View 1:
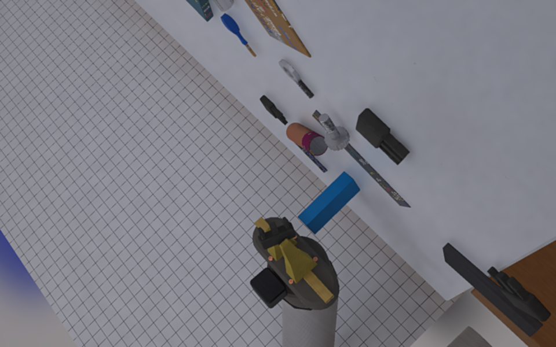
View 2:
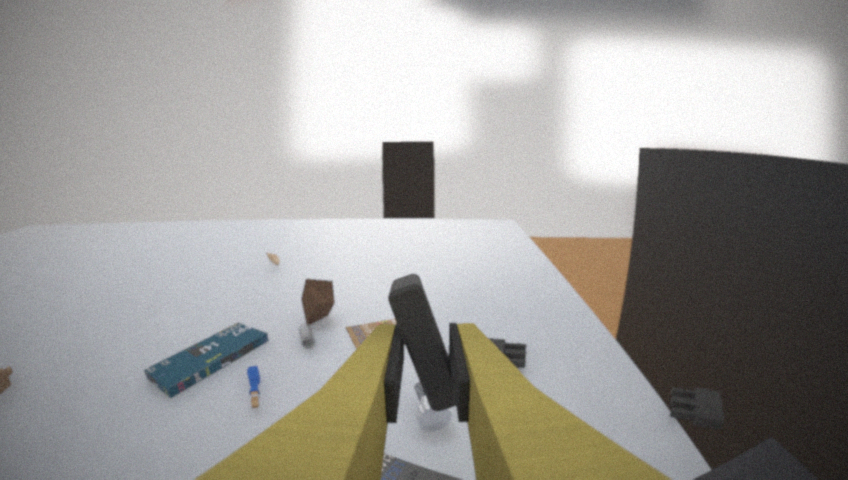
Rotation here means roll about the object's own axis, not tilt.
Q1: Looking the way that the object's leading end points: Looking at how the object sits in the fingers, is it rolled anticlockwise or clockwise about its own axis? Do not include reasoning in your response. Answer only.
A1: Anticlockwise
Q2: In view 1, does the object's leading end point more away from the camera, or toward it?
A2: Toward
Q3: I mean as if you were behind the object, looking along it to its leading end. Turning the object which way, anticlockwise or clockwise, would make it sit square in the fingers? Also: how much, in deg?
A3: Clockwise, 18.7°
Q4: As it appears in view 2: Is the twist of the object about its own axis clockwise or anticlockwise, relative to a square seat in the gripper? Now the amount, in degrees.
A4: Anticlockwise, 18.7°
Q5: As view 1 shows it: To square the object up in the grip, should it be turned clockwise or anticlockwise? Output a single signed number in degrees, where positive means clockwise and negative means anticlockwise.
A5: -18.7
